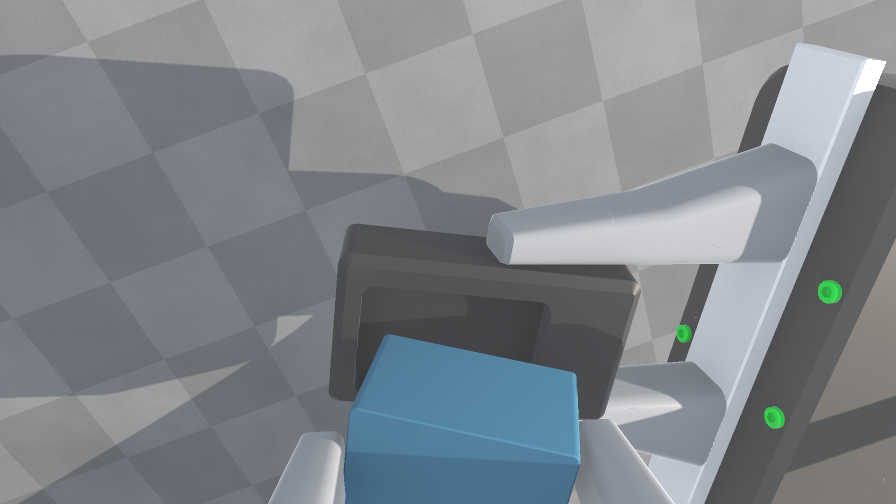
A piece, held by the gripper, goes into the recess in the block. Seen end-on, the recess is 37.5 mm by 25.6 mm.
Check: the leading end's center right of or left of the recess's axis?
right
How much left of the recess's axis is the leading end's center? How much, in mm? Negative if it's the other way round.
-2.5
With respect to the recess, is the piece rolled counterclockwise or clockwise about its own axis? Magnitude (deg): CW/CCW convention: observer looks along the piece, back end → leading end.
0°
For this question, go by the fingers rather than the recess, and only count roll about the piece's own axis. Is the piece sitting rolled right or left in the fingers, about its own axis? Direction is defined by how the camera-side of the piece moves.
right
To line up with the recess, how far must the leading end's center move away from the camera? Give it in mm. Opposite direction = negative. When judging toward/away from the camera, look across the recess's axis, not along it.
-2.2
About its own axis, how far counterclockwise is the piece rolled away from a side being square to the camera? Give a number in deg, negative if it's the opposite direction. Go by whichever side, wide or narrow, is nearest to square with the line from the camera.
0
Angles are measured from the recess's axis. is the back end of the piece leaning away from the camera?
no
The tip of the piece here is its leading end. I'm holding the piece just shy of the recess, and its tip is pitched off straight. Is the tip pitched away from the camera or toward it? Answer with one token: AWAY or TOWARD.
AWAY
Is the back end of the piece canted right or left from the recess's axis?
left
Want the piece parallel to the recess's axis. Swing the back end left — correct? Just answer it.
no
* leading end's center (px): (470, 403)
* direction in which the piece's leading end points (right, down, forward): [0.15, -0.40, 0.90]
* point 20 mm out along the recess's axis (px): (457, 414)
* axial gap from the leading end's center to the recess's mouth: 14.8 mm
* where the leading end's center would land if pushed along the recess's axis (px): (463, 357)
